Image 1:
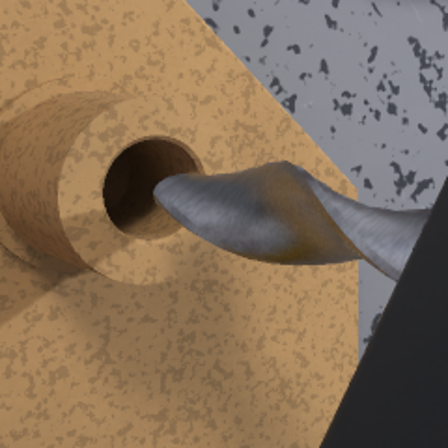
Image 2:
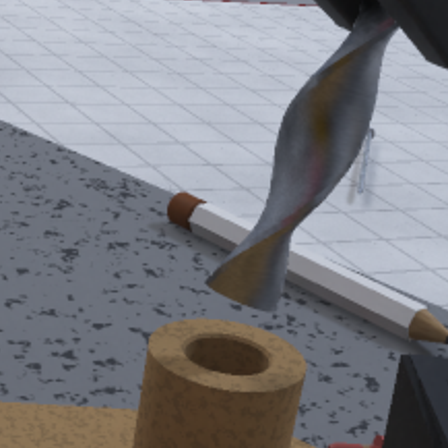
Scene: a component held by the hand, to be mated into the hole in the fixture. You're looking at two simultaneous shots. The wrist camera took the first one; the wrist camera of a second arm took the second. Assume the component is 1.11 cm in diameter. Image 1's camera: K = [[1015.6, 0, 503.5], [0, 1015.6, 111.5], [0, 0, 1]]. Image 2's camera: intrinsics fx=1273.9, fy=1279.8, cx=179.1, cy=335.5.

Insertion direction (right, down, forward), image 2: [-0.15, 0.90, 0.42]
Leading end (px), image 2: [240, 296]
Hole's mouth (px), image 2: [227, 353]
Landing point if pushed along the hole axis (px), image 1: [159, 187]
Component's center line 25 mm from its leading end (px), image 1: [359, 228]
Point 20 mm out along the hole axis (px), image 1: [236, 207]
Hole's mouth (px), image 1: [155, 190]
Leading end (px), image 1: [192, 194]

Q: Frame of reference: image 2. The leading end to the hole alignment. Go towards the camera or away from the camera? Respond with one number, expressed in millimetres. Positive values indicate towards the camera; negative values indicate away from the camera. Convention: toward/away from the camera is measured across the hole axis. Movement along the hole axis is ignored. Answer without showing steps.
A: +0.4

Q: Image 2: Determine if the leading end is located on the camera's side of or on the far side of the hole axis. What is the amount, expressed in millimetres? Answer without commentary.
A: Far side, 0.4 mm

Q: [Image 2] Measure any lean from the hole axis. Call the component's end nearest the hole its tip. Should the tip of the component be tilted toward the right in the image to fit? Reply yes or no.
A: yes
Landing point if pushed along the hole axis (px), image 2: [230, 352]
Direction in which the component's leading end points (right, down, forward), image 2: [-0.39, 0.82, 0.42]
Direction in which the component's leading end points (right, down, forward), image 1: [-0.84, -0.10, 0.54]
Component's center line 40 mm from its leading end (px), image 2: [371, 32]

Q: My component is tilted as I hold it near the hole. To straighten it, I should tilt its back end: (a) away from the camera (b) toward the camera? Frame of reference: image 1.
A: b

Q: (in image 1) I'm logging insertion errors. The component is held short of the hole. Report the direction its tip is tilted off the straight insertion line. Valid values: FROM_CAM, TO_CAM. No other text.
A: TO_CAM
